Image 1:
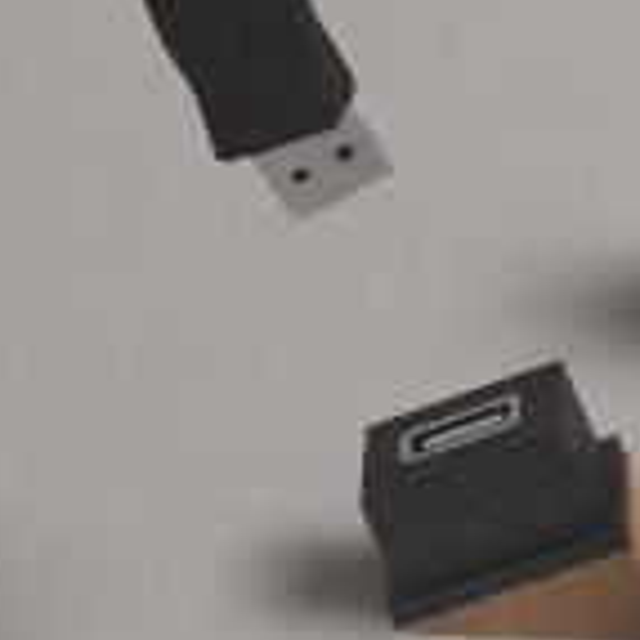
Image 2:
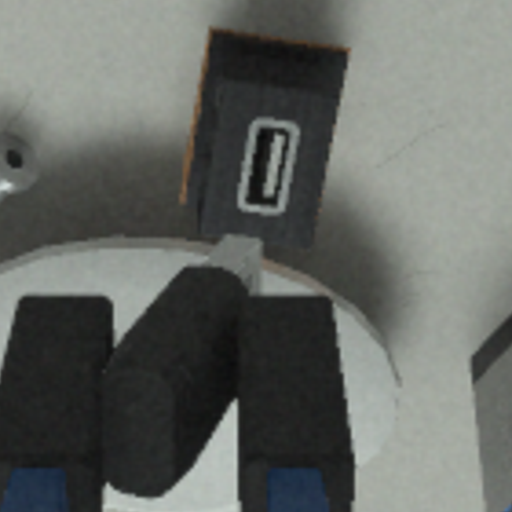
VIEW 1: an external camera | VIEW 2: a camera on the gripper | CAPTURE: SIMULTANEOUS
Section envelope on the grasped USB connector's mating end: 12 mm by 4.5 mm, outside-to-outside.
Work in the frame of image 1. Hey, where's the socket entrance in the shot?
[460, 428]
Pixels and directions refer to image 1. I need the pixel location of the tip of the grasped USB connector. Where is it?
[340, 186]
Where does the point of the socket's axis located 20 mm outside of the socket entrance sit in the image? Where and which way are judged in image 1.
[391, 283]
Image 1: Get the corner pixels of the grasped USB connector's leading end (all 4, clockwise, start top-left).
[286, 198], [385, 148], [394, 173], [295, 224]
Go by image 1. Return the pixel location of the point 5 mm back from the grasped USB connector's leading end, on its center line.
[320, 155]
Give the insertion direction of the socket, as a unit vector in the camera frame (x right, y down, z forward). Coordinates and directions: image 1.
[0.37, 0.82, 0.44]
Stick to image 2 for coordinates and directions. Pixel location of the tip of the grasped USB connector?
[243, 284]
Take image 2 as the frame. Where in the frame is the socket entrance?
[267, 166]
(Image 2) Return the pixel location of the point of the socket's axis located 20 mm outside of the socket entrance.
[273, 228]
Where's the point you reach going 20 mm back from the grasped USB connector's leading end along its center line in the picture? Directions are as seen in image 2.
[187, 361]
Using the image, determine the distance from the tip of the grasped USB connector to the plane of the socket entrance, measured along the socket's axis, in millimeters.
35
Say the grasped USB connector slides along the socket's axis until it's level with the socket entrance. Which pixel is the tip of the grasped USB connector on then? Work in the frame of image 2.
[238, 166]
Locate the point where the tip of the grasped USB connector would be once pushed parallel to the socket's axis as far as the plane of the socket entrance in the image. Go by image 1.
[464, 446]
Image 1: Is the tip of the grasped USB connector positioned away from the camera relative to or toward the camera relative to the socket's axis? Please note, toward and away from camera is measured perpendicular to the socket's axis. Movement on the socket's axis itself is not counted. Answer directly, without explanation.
toward
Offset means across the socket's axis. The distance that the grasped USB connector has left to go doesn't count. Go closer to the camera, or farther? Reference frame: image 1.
Farther.
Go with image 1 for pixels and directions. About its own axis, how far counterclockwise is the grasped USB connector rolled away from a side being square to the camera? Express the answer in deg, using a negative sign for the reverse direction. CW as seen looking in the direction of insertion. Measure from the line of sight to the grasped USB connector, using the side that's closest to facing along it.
-8.4
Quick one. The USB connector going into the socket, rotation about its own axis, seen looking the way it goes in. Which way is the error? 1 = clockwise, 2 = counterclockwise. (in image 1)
2
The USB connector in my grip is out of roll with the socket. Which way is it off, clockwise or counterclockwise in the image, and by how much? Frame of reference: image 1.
Counterclockwise, by 8.9°.
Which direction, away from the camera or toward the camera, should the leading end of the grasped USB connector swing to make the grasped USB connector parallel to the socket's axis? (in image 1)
toward
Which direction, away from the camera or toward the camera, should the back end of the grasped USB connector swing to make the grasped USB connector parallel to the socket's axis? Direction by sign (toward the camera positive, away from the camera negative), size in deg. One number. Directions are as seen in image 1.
-17.2
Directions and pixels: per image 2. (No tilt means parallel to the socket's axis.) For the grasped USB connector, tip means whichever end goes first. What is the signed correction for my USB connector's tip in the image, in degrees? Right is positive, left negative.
-17.2°
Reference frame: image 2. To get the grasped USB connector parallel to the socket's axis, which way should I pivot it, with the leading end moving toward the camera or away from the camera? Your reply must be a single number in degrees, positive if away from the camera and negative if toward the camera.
-5.6
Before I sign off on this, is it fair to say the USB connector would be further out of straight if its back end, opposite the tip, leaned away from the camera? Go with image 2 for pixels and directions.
No
